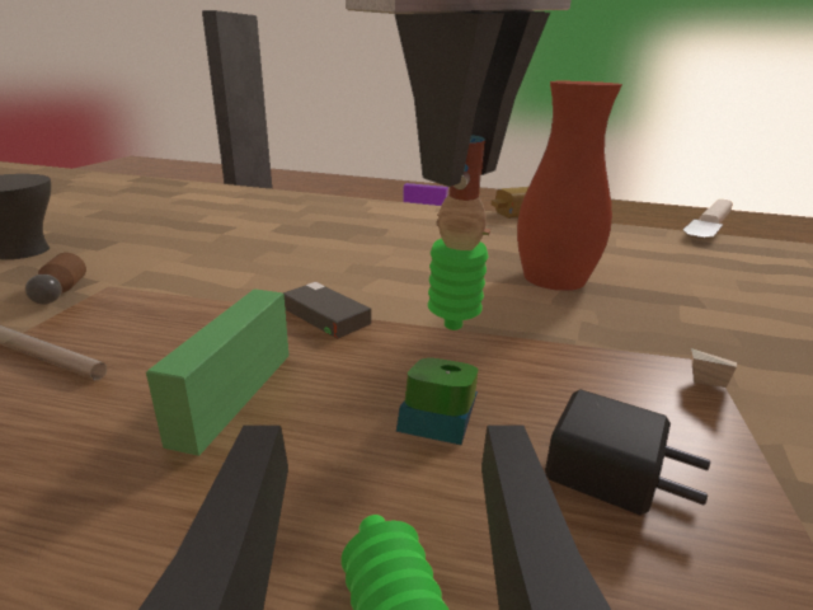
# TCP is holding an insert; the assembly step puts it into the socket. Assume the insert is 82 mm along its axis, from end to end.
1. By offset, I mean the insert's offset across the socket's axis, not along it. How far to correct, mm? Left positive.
-1.3 mm
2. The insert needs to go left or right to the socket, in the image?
Right
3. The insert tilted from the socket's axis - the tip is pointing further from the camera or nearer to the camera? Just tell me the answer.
Further
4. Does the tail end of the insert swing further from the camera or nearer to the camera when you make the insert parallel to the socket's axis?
Further
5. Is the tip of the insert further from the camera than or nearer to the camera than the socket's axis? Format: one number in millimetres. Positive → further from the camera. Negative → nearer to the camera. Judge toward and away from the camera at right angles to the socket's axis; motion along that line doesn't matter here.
-2.0
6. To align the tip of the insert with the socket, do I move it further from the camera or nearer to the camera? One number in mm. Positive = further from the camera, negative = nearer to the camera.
2.0
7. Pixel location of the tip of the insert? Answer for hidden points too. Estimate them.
[453, 325]
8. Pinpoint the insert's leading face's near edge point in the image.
[452, 330]
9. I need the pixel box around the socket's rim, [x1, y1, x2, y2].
[440, 364, 461, 371]
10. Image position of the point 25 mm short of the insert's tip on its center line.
[457, 276]
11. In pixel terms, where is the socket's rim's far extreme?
[451, 365]
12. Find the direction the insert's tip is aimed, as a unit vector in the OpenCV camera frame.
[-0.02, 0.85, 0.52]
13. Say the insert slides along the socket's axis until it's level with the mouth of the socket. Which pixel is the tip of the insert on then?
[448, 369]
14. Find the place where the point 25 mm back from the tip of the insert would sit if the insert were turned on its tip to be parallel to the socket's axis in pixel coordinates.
[459, 270]
